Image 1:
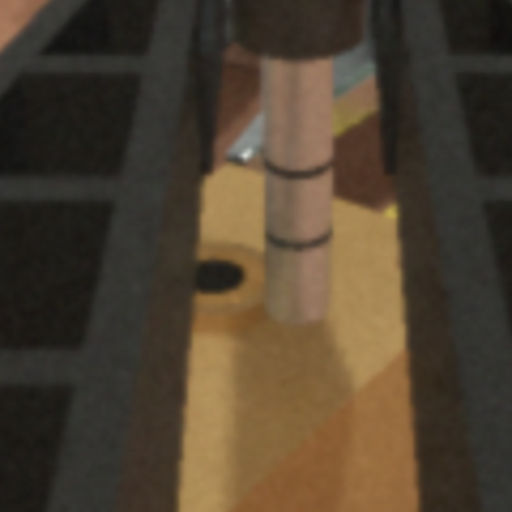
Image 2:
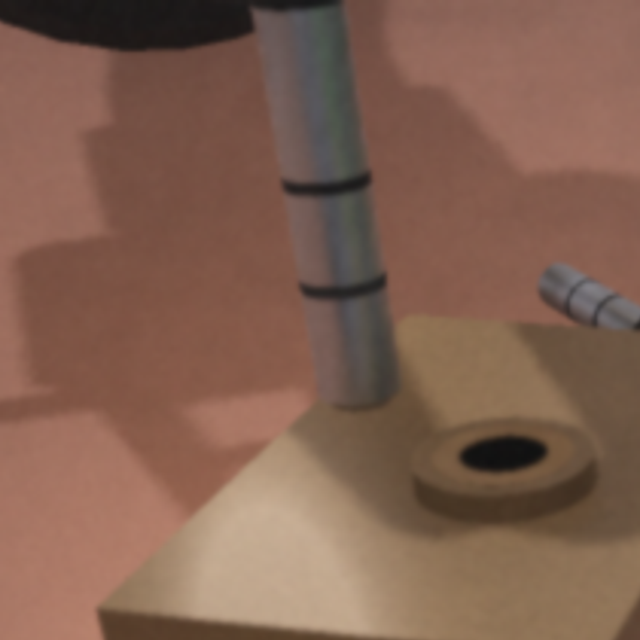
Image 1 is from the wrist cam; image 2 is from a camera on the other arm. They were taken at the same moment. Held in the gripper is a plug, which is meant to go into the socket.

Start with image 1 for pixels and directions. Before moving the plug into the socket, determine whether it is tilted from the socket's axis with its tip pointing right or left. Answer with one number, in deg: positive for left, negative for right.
0
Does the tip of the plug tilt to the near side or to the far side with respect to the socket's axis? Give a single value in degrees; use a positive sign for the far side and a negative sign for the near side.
2
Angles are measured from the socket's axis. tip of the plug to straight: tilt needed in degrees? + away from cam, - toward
-2°
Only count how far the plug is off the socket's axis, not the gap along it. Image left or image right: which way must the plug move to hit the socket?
Image left
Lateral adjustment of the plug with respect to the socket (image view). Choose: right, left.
Left
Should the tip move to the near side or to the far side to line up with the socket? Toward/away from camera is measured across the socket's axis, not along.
Far side
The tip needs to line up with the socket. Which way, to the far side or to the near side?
Far side
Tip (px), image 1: [297, 312]
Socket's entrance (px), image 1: [213, 276]
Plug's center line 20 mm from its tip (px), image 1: [298, 128]
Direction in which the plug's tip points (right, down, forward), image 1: [0.00, 0.93, 0.38]
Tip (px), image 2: [362, 401]
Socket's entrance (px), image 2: [503, 454]
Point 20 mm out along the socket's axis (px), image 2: [473, 187]
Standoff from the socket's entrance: 1.9 mm
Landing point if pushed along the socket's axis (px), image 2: [366, 424]
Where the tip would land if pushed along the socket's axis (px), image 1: [297, 330]
